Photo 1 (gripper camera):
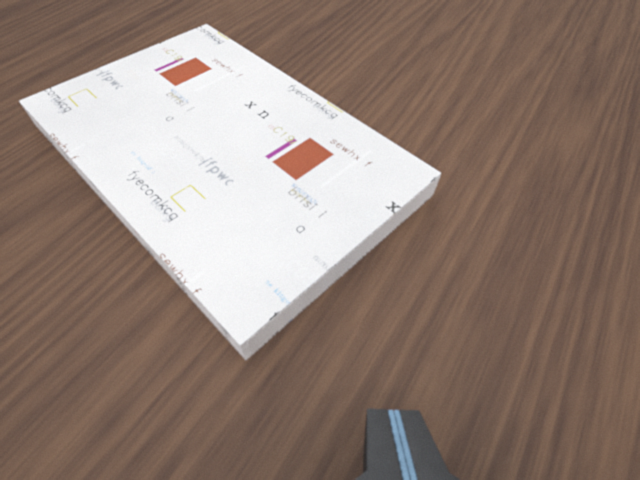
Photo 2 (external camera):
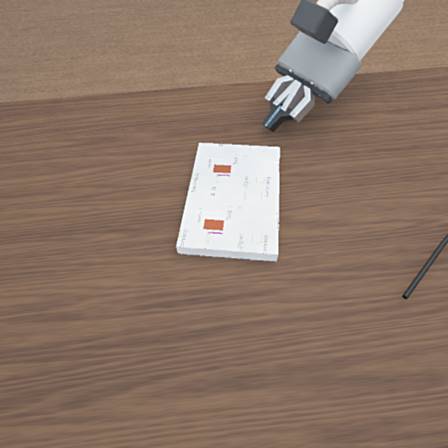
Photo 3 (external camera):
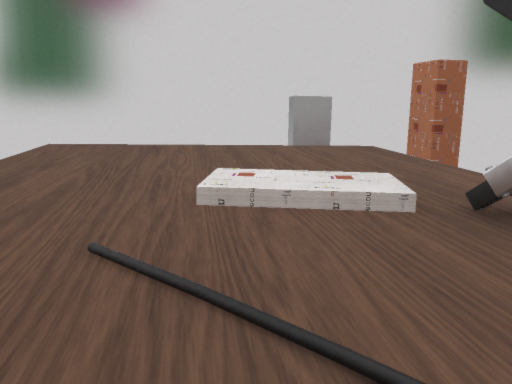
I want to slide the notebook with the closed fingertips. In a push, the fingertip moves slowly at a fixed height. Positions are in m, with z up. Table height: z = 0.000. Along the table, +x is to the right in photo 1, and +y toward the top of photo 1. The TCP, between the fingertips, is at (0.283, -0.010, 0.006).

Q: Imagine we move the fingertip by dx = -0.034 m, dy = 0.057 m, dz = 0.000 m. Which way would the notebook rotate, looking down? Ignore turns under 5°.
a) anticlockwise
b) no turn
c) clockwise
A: b
